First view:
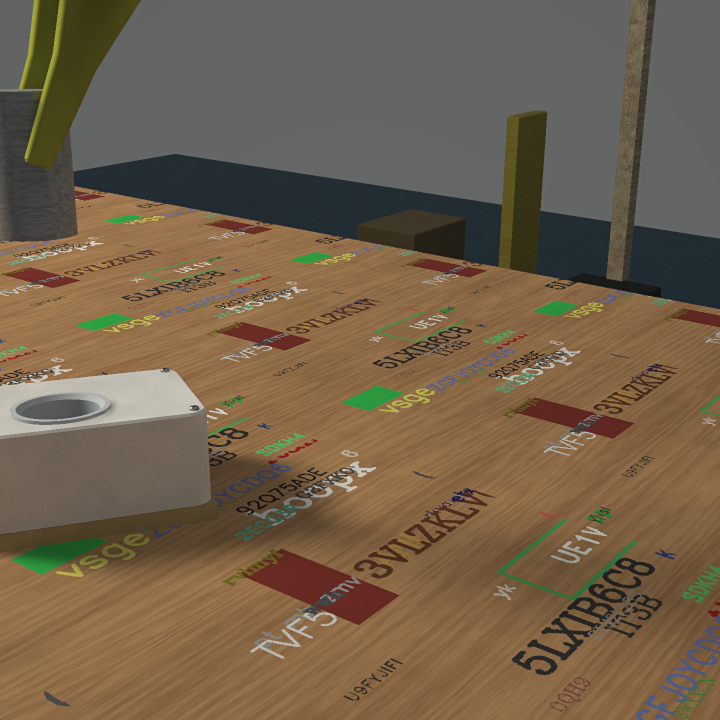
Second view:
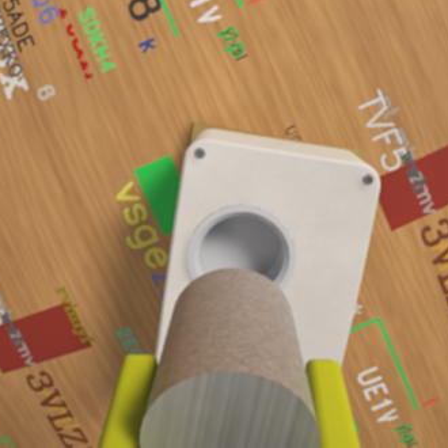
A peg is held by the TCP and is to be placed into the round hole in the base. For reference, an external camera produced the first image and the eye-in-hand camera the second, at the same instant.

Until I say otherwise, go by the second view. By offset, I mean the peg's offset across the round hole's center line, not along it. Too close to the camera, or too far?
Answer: Too close.
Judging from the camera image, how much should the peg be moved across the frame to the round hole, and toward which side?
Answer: 2.7 mm toward the right
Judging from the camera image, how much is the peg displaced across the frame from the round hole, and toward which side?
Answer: 2.7 mm toward the left
